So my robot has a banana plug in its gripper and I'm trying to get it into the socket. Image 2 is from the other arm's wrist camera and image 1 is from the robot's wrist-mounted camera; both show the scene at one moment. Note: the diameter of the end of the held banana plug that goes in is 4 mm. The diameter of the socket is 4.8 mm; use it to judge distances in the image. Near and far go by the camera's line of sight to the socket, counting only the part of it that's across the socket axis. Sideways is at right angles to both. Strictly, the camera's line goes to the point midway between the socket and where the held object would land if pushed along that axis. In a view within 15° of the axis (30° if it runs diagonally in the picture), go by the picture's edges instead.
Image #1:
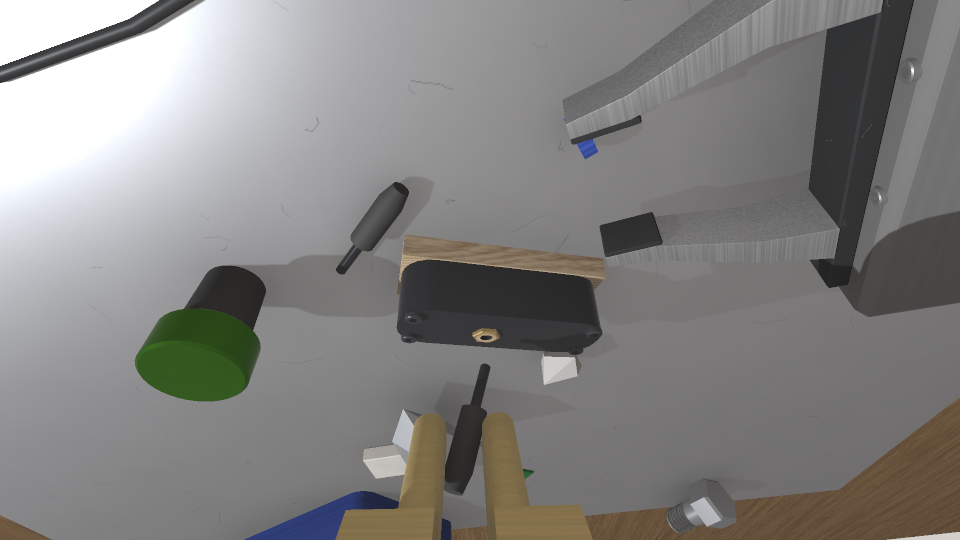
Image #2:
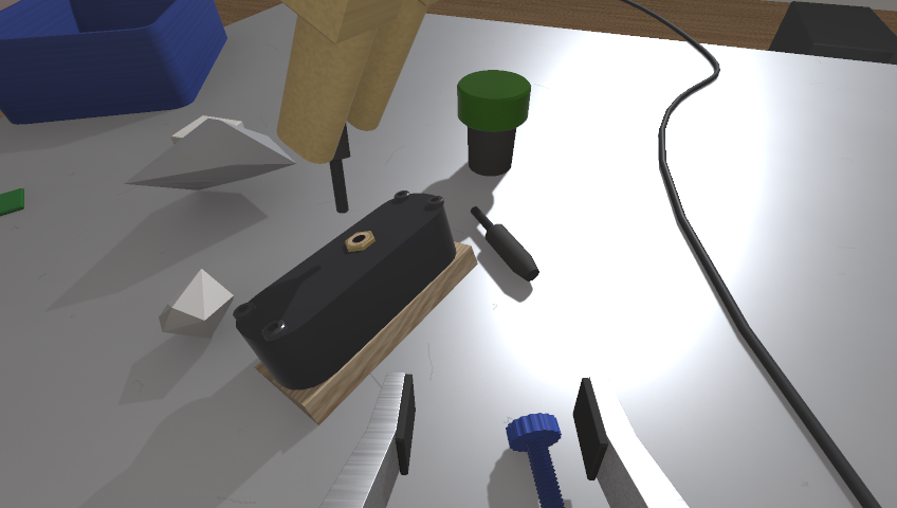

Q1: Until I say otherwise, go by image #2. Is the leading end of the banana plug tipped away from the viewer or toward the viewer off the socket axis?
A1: toward
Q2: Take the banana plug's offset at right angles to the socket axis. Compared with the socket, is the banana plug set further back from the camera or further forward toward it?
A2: Further back
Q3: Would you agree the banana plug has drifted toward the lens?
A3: No
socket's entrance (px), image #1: (486, 337)
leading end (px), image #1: (485, 365)
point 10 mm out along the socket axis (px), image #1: (487, 362)
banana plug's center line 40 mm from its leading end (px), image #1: (457, 474)
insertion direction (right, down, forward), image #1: [-0.02, -0.84, 0.54]
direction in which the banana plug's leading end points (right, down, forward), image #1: [0.24, -0.76, 0.60]
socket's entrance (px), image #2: (358, 238)
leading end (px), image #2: (342, 212)
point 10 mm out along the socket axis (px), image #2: (348, 213)
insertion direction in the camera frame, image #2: [0.23, 0.79, 0.56]
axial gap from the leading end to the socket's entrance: 10.4 mm
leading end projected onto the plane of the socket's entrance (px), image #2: (354, 237)
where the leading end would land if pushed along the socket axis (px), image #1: (485, 340)
